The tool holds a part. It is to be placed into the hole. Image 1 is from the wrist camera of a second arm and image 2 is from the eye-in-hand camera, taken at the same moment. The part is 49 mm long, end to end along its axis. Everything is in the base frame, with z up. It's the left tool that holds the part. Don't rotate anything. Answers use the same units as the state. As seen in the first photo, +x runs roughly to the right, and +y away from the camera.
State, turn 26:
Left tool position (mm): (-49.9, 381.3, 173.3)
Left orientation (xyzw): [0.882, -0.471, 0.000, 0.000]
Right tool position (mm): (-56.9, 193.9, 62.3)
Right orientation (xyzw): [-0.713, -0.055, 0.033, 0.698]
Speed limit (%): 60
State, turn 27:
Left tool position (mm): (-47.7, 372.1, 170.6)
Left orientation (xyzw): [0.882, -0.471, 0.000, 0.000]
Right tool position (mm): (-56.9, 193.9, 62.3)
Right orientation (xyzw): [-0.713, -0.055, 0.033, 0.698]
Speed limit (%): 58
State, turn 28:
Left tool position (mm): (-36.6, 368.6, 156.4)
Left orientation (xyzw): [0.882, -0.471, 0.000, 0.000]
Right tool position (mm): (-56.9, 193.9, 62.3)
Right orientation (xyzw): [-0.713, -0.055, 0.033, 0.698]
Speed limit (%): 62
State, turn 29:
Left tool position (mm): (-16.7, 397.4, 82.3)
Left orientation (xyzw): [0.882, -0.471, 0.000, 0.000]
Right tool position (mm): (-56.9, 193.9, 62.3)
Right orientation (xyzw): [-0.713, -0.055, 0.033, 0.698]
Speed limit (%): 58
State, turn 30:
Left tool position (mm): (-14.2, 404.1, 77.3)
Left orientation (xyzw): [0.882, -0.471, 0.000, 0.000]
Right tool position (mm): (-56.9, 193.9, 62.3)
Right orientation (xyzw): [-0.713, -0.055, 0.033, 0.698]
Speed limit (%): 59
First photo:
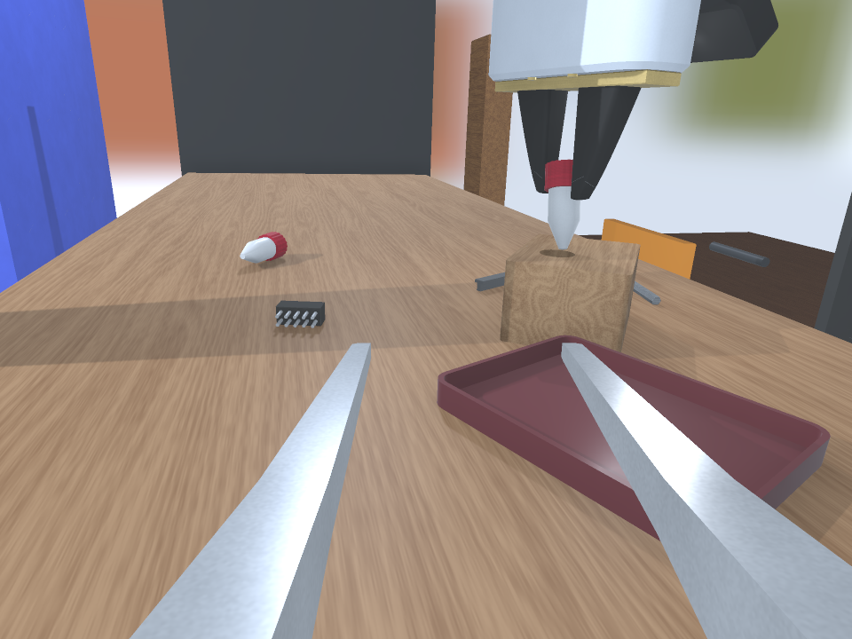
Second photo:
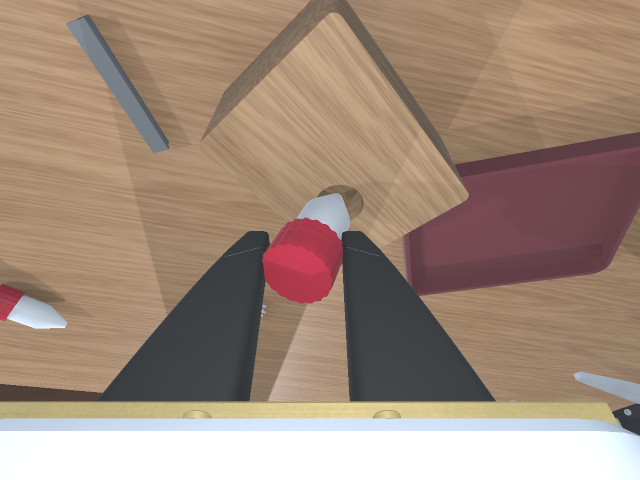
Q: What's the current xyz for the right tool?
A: (-56.9, 193.9, 62.3)
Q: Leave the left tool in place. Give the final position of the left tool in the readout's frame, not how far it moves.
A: (-14.2, 404.1, 77.3)
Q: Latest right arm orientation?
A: [-0.713, -0.055, 0.033, 0.698]
